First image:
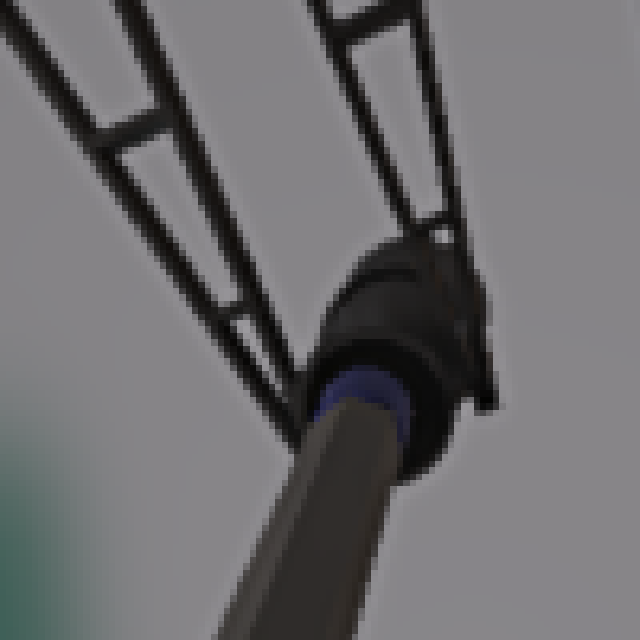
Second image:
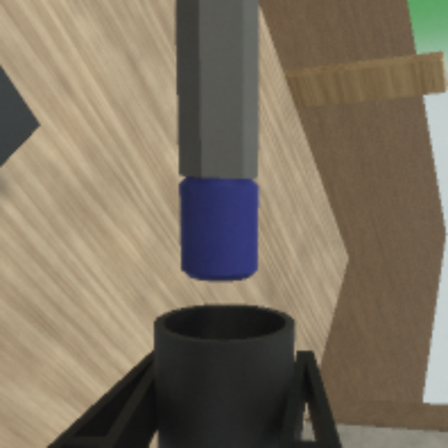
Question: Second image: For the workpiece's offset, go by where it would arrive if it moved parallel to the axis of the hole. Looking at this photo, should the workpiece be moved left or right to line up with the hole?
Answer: It should be moved right.
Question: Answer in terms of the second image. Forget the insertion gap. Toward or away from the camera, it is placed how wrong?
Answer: Too much toward the camera
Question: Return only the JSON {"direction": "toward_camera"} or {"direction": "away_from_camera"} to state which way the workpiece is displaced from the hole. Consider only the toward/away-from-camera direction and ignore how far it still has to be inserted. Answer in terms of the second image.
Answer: {"direction": "toward_camera"}
